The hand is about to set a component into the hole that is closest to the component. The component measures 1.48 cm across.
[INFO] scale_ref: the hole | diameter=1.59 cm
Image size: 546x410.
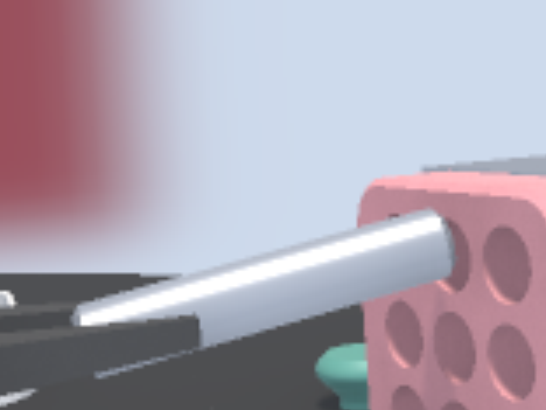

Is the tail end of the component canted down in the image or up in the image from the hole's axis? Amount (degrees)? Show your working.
Tip at (445, 240)
50 mm back along its center line: (212, 306)
If it were straight, that would be at (225, 272)
The difference has a component of 32.1 px down in the image
At about 5.23 px/mm, that's 32.1 / 5.23 = 6.1 mm
Its tail end leans asin(6.1 / 50) = 7° that way, so its tip points up in the image
=> 7° down
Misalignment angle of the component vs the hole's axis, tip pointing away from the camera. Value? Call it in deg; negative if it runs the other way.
-18
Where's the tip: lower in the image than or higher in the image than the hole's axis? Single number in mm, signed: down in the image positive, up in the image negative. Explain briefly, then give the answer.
Tip at (445, 240), hole at (448, 256)
Gap along the axis ≈ 2.8 mm
Pushed straight in, it lands at (456, 239)
Its miss has a component of 15.6 px up in the image
Scale that way ≈ 4.77 px/mm
Offset = 15.6 / 4.77 = 3.3 mm
=> -3.3
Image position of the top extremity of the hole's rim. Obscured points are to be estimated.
(443, 219)
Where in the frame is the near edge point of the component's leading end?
(453, 240)
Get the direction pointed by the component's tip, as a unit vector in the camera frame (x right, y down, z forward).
[0.91, -0.26, 0.34]
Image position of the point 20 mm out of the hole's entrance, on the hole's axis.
(367, 268)
